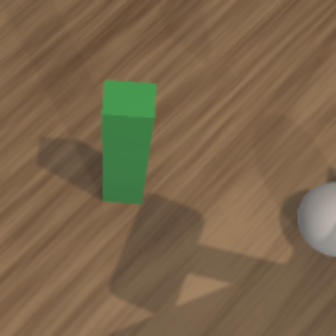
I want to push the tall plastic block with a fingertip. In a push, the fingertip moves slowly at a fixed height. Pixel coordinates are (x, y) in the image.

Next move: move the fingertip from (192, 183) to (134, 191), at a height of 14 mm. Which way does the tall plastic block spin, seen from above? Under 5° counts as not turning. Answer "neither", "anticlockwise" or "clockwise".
clockwise
